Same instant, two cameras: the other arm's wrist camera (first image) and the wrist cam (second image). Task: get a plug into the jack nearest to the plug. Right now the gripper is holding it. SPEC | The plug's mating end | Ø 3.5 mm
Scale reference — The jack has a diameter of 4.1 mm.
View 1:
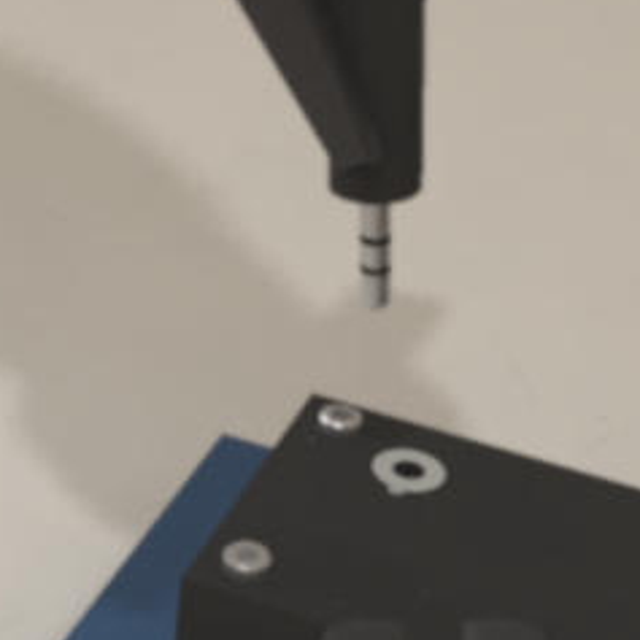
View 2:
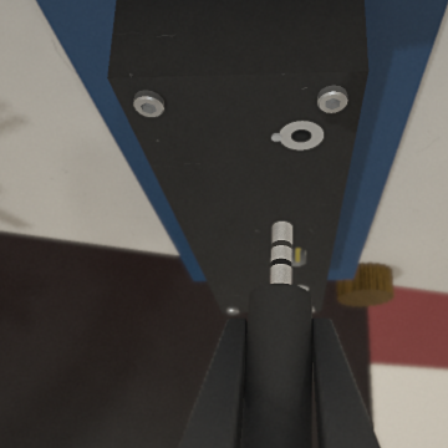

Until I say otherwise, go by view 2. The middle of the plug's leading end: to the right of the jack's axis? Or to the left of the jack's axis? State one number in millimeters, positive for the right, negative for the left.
-3.6

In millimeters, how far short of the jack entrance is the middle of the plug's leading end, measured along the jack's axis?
22.4 mm

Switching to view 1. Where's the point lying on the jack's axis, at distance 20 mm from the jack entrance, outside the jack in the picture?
(435, 324)

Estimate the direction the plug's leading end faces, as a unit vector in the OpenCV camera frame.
[-0.01, 0.79, 0.61]

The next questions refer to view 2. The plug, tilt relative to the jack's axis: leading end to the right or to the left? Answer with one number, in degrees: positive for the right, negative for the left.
1

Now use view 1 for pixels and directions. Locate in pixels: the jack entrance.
(408, 470)

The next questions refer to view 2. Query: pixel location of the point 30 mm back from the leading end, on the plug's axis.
(277, 395)

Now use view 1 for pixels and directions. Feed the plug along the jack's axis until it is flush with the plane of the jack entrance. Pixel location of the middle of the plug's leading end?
(350, 470)

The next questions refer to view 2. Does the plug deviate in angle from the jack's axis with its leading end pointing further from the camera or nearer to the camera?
Further

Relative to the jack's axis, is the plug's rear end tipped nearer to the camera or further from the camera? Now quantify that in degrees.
Nearer, 8 degrees

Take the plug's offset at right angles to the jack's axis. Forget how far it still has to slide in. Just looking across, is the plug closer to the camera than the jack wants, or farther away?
closer

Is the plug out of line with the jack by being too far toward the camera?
Yes

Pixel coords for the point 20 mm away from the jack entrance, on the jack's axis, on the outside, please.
(302, 228)

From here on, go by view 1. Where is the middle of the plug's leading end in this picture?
(375, 304)

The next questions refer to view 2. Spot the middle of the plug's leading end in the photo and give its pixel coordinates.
(282, 224)

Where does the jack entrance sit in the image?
(301, 135)

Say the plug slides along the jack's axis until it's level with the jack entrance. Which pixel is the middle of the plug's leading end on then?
(282, 114)

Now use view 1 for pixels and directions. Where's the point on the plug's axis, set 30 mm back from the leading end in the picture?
(375, 35)
